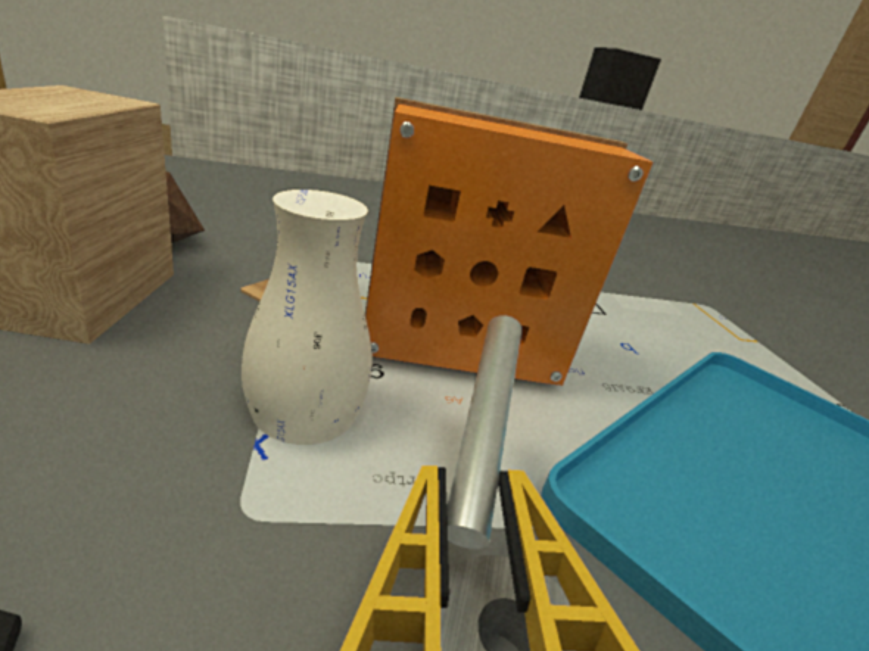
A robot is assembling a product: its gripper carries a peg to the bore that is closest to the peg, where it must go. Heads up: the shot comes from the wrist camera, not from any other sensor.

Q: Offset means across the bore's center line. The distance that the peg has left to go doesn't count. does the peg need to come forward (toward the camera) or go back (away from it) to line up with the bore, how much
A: forward, 2 mm
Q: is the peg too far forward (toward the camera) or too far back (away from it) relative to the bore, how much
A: too far back, 2 mm
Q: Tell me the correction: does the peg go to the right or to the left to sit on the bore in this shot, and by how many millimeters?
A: To the left, 2 millimeters
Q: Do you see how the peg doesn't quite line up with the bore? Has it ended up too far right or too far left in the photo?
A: It's ended up too far right.
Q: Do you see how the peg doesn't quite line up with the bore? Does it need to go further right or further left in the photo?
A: It needs to go further left.
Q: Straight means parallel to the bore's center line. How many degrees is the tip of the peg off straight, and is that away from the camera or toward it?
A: 9°, toward the camera
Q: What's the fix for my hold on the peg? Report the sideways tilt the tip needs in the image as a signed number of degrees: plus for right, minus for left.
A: -18°
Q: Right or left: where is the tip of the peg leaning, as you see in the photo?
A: right
